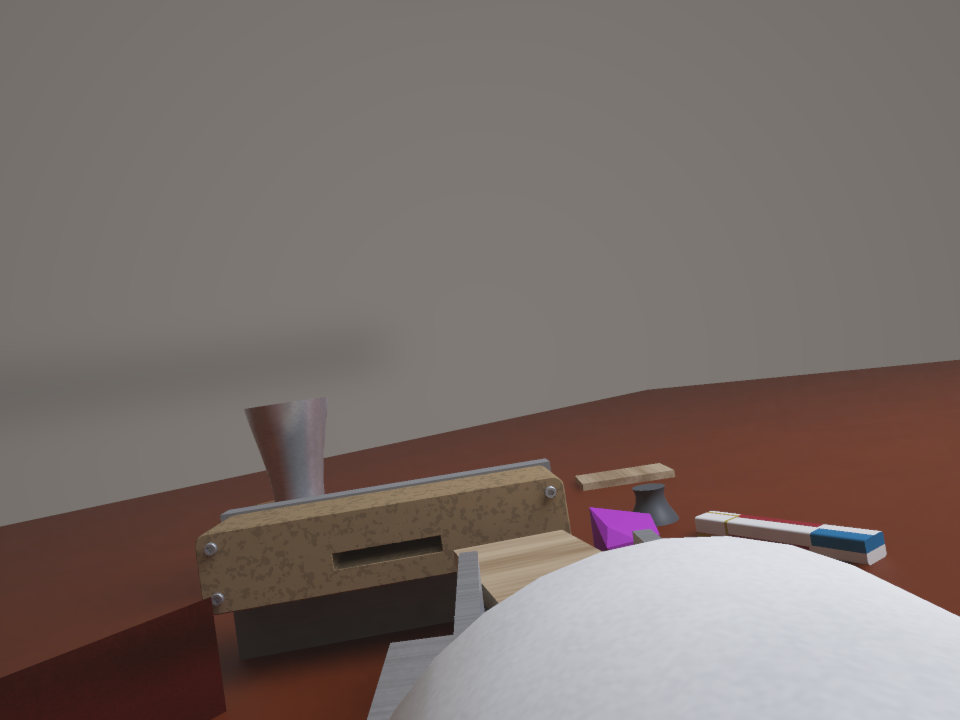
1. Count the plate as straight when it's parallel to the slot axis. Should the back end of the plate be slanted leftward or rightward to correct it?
It should be slanted leftward.
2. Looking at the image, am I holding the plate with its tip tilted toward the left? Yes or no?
Yes
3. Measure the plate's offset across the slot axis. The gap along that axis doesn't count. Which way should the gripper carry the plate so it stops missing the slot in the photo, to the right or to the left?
It should carry it to the left.
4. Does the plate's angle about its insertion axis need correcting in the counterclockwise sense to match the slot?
Yes.
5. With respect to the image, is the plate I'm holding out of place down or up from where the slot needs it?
up
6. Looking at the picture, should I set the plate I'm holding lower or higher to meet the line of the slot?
lower
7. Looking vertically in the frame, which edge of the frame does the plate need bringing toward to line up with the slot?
The bottom edge
